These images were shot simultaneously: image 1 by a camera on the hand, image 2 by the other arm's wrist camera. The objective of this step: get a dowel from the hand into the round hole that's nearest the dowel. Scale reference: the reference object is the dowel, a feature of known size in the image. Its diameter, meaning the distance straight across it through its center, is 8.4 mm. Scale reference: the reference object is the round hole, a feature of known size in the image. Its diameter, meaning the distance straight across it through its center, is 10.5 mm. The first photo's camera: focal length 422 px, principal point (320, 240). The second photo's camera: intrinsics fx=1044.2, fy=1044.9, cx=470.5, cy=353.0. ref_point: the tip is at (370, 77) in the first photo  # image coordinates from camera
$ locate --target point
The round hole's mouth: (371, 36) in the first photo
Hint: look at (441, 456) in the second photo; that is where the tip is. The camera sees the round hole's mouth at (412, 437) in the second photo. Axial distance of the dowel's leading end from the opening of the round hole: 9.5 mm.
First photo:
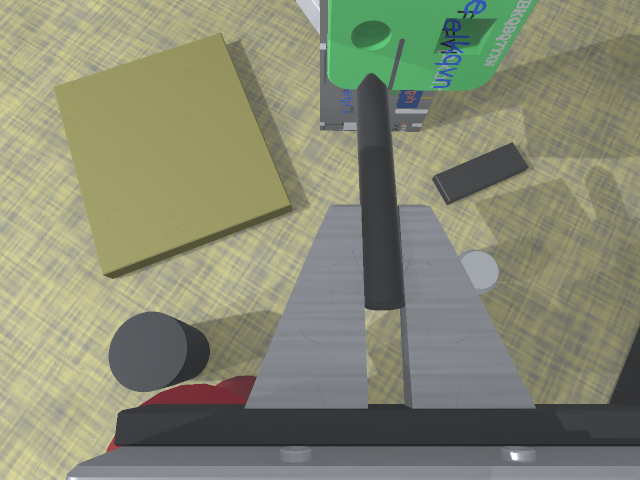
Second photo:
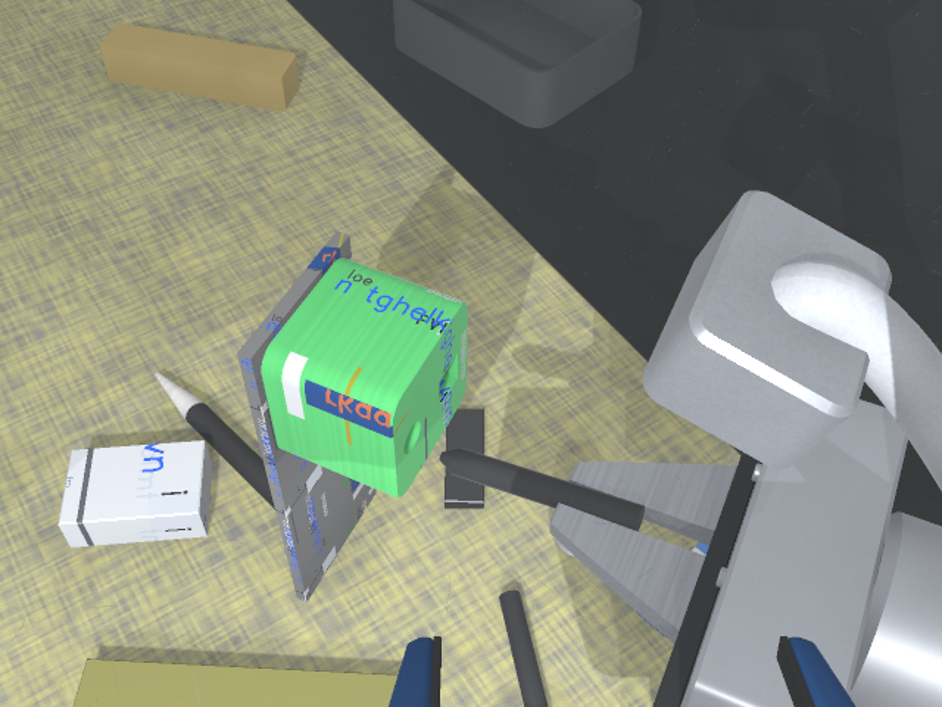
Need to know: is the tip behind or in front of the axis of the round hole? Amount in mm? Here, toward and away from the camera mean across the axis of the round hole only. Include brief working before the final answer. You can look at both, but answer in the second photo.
The second photo: tip at (441, 456), round hole at (412, 437)
The first photo: tip at (370, 77), round hole at (371, 36)
Let g be the gap along the axis, d the offset away from the second photo's camera, and s the offset downward in the second photo
s ≈ 1.8 mm
In the second photo it looks 10.0 mm out along the axis: 0.96 g + 0.29 d = 10.0
In the first photo it looks -0.3 mm across the axis (right is positive): 0.41 d - 0.91 s = -0.3
Solving: g = 9.4 mm, d = 3.3 mm
Answer: 3.3 mm behind

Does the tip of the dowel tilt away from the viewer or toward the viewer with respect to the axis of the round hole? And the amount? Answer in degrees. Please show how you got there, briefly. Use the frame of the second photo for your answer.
If it were straight, the dowel would be seen about 75° from end-on
It's seen about 70° from end-on
Its tail end leans 75 - 70 = 5° toward the viewer, so its tip points away from the viewer
Answer: 5 degrees away

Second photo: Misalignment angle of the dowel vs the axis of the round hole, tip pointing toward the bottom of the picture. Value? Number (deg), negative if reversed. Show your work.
Tip at (441, 456)
50 mm back along its center line: (602, 508)
If it were straight, that would be at (600, 521)
The difference has a component of 12.9 px toward the top of the picture
At about 3.59 px/mm, that's 12.9 / 3.59 = 3.6 mm
Its tail end leans asin(3.6 / 50) = 4° that way, so its tip points toward the bottom of the picture
Answer: 4

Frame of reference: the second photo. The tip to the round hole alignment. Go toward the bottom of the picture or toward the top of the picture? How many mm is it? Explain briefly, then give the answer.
Tip at (441, 456), round hole at (412, 437)
Gap along the axis ≈ 9.5 mm
Pushed straight in, it lands at (413, 444)
Its miss has a component of 6.2 px toward the bottom of the picture
Scale that way ≈ 3.41 px/mm
Offset = 6.2 / 3.41 = 1.8 mm
Answer: 1.8 mm up

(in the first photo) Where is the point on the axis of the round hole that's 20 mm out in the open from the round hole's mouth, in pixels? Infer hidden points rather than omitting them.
(372, 103)

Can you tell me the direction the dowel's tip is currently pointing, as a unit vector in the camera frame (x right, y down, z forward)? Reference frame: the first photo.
[0.00, -0.92, 0.38]

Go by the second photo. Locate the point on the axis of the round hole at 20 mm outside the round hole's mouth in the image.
(473, 462)

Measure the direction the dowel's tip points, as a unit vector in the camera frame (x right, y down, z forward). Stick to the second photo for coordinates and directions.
[-0.90, -0.25, 0.34]

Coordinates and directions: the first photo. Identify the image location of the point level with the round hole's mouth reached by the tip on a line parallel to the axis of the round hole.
(370, 47)
